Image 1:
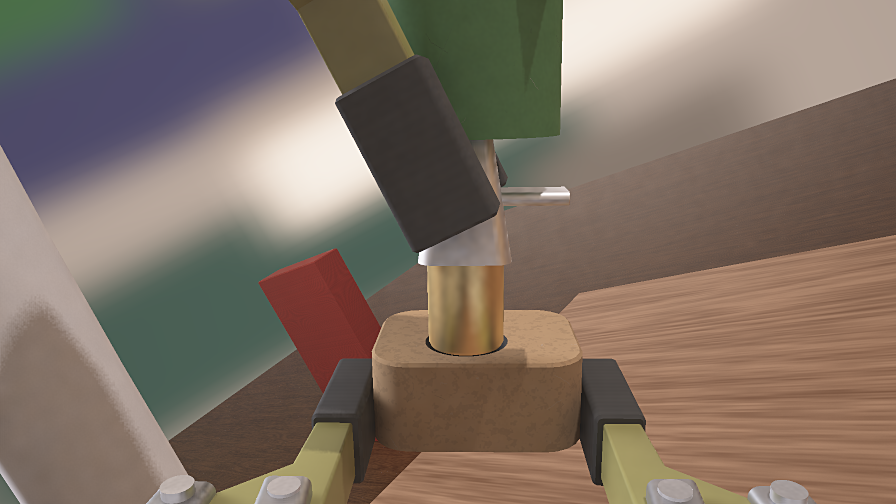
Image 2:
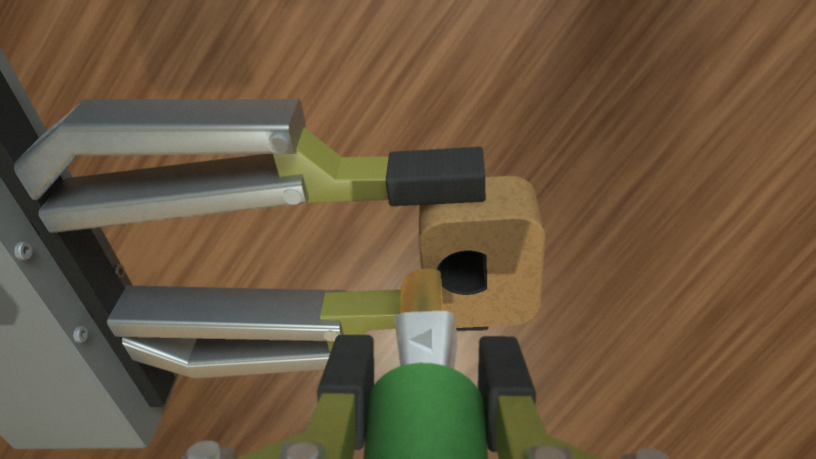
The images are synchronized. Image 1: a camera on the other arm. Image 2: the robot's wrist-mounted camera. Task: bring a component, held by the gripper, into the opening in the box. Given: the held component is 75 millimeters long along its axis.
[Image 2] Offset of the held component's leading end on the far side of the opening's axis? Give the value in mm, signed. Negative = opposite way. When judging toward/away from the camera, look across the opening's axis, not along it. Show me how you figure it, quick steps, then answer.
Image 2: tip at [426, 286], opening at [467, 273]
Image 1: tip at [466, 341], opening at [466, 340]
Let g be the gap along the axis, d the offset away from image 2's camera, and s the offset to the right in image 2
s ≈ -10.6 mm
In image 2 it looks 2.6 mm out along the axis: 0.7 g + 0.72 d + 0.03 s = 2.6
In image 1 it looks -0.1 mm across the axis (right is positive): 1.0 d + 0.05 s = -0.1
Solving: g = 3.7 mm, d = 0.4 mm
So: 0.4

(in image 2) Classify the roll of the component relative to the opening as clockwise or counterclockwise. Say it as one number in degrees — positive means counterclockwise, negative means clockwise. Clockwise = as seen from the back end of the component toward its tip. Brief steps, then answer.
Across its tip, its midline runs from [407, 287] to [446, 285]
Matched to the opening, that would run from [407, 287] to [446, 285]
So it's rolled about 0°
So: 0
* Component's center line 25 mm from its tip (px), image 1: [464, 204]
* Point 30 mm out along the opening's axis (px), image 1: [464, 189]
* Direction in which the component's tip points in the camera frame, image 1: [0.02, 0.97, 0.23]
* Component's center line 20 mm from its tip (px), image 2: [426, 347]
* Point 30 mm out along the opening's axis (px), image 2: [473, 366]
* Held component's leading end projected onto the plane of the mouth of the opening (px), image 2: [426, 275]
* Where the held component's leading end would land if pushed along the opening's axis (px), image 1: [466, 361]

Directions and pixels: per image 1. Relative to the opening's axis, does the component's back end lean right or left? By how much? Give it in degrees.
0°
